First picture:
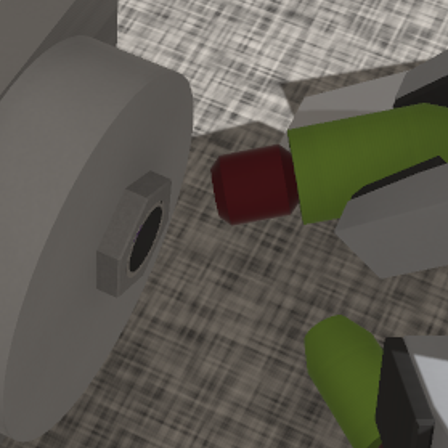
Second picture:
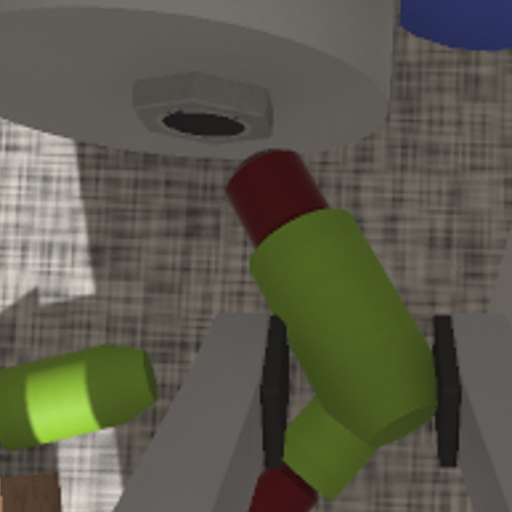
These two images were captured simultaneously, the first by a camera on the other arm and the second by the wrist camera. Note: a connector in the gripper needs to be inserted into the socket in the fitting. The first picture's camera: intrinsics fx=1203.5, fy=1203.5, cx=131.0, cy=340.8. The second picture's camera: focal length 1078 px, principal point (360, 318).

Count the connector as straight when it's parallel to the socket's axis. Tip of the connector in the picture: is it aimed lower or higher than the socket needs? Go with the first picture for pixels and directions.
lower
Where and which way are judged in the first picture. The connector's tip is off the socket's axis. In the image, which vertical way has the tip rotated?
Down
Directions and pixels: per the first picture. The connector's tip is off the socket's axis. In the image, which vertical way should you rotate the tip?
Up
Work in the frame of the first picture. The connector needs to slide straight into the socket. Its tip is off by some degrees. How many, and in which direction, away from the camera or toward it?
8 degrees, toward the camera.
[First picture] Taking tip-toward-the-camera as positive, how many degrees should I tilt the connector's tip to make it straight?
-8 degrees
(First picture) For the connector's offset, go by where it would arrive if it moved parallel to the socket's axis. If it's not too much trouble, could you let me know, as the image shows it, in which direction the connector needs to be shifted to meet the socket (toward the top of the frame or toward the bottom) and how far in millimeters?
Toward the bottom of the frame, 12 mm
